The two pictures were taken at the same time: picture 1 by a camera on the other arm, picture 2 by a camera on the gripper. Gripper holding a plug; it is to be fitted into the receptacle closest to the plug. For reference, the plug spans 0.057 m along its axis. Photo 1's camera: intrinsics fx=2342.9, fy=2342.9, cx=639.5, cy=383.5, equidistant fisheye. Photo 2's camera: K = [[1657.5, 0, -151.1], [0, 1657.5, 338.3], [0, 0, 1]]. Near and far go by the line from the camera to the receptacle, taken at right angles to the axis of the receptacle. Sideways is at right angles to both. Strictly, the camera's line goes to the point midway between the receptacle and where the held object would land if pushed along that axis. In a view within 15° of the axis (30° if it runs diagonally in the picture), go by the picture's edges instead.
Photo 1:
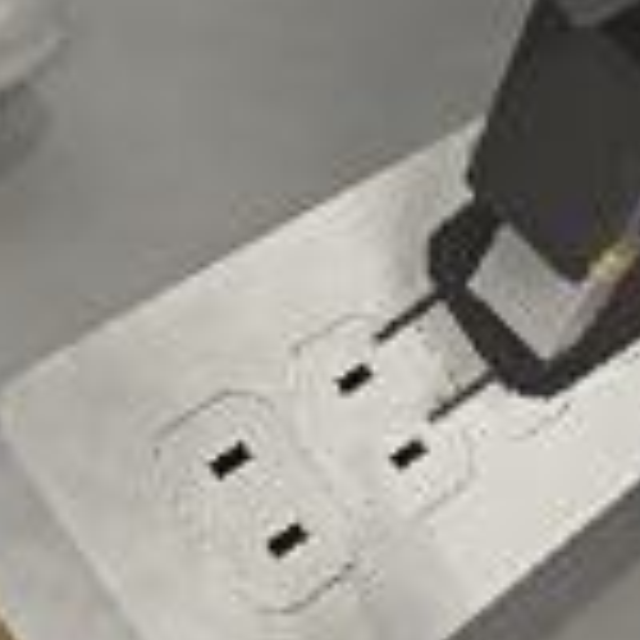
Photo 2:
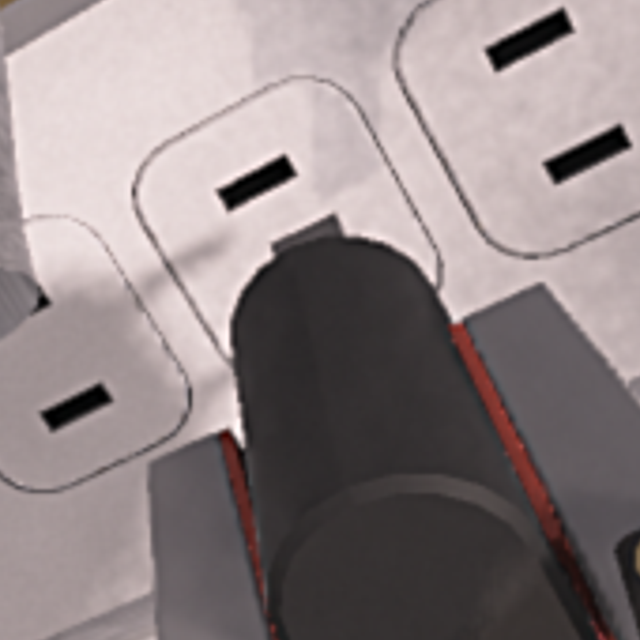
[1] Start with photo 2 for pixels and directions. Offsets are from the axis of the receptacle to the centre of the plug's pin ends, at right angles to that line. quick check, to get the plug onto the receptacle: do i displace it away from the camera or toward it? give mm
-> toward the camera, 1 mm
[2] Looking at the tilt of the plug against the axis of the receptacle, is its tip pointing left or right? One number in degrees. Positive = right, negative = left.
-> 0
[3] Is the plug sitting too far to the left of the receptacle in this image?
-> No
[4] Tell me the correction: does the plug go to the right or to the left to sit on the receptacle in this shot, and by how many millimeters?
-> To the left, 3 millimeters
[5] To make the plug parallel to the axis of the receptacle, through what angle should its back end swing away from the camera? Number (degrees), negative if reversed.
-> 0
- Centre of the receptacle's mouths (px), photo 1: (382, 416)
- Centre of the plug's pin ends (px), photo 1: (413, 373)
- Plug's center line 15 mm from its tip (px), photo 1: (480, 324)
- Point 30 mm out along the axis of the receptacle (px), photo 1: (512, 319)
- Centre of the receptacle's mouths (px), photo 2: (287, 236)
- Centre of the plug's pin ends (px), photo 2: (337, 290)
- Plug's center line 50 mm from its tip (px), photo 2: (428, 599)
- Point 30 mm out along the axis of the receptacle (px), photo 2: (322, 372)
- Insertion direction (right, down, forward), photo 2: [0.14, -0.42, 0.89]
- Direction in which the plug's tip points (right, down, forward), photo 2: [0.15, -0.42, 0.90]
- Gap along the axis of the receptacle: 12 mm
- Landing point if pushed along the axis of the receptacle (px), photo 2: (322, 239)
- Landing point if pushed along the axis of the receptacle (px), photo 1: (362, 412)
